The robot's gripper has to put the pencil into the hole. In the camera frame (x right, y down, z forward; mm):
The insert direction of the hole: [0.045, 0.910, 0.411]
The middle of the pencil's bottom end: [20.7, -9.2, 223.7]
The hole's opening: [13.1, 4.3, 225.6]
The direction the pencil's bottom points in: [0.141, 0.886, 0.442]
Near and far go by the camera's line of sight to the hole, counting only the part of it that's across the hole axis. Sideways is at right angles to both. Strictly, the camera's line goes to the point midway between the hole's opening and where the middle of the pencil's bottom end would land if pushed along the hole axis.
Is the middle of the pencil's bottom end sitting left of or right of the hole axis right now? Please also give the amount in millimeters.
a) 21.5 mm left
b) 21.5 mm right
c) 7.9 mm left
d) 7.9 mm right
d

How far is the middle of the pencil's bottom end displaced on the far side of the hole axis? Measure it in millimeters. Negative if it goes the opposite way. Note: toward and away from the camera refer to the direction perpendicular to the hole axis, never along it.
4.3

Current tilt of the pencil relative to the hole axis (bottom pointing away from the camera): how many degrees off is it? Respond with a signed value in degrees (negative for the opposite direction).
3
